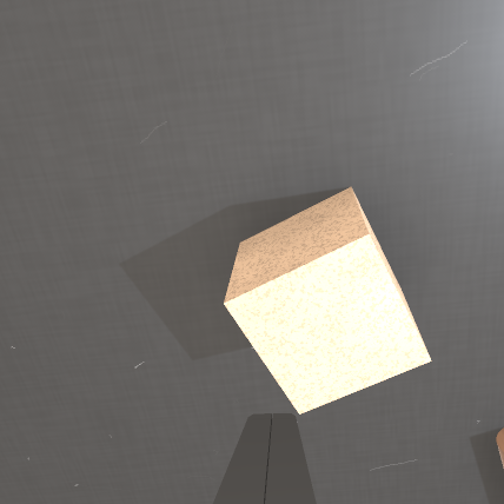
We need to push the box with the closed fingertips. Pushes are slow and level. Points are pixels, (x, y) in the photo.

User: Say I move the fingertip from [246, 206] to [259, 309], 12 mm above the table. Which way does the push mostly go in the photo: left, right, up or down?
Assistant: down

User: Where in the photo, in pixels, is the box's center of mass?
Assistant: [326, 296]

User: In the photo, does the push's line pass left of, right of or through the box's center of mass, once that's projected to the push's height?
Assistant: Left of it

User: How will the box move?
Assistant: It slides, and turns counterclockwise by about 45° (seen from above).
